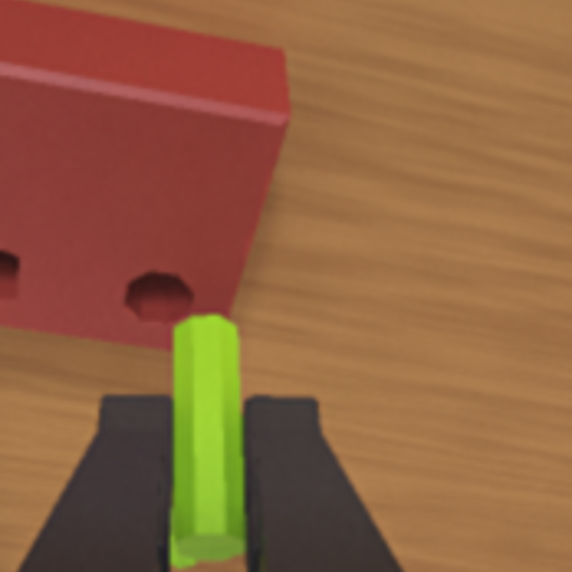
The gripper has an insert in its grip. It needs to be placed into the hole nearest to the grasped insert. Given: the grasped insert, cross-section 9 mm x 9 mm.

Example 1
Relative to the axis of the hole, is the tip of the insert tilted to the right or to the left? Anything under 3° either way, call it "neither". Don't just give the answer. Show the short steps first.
Tip at [205, 335]
30 mm back along its center line: [209, 524]
If it were straight, that would be at [204, 501]
The difference has a component of 6.6 px to the right
At about 7.84 px/mm, that's 6.6 / 7.84 = 0.8 mm
Its tail end leans asin(0.8 / 30) = 2° that way, so its tip points to the left
Answer: neither
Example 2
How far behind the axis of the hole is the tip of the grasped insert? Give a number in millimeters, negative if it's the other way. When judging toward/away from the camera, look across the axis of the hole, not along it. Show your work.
Tip at [205, 335], hole at [158, 299]
Gap along the axis ≈ 5.1 mm
Pushed straight in, it lands at [205, 311]
Its miss has a component of 10.9 px away from the viewer
Scale that way ≈ 5.16 px/mm
Offset = 10.9 / 5.16 = 2.1 mm
Answer: 2.1
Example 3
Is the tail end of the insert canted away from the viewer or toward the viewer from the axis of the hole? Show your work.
Tip at [205, 335]
30 mm back along its center line: [209, 524]
If it were straight, that would be at [204, 501]
The difference has a component of 27.2 px away from the viewer
At about 4.59 px/mm, that's 27.2 / 4.59 = 5.9 mm
Its tail end leans asin(5.9 / 30) = 11° that way, so its tip points toward the viewer
Answer: away
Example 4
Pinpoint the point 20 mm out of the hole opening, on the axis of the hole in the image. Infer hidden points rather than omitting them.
[153, 399]
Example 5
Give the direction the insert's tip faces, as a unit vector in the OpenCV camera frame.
[0.00, -0.89, 0.45]
